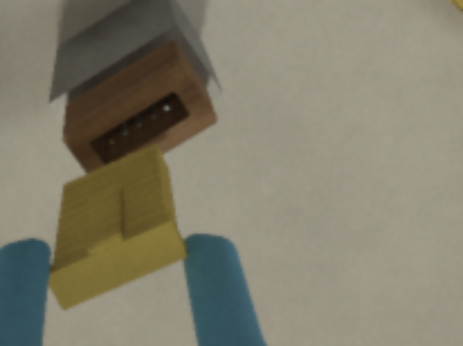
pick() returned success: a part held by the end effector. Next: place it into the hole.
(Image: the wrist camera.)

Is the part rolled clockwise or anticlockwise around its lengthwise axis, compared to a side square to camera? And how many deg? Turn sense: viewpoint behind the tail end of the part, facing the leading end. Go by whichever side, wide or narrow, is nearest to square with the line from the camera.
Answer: 25° anticlockwise
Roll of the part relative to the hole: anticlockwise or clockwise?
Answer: Clockwise
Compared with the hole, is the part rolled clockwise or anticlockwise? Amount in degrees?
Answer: 7° clockwise
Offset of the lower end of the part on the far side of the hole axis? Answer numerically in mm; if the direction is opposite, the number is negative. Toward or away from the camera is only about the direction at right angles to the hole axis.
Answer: 5.3
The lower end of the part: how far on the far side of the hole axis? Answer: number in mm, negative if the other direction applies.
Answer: 5.3
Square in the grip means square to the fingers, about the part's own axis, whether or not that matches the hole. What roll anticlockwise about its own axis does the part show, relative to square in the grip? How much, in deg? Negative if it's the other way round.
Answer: 25
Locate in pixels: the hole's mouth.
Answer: (139, 129)
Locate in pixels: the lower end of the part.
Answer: (115, 176)
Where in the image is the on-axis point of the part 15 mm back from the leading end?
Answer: (116, 228)
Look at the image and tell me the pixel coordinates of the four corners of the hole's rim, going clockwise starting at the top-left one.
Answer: (88, 142), (174, 90), (191, 115), (106, 167)
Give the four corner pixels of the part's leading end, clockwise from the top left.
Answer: (62, 184), (156, 142), (169, 168), (76, 210)
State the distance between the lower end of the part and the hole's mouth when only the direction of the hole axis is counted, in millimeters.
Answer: 5.9
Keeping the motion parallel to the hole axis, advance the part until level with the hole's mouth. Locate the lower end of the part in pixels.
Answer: (115, 158)
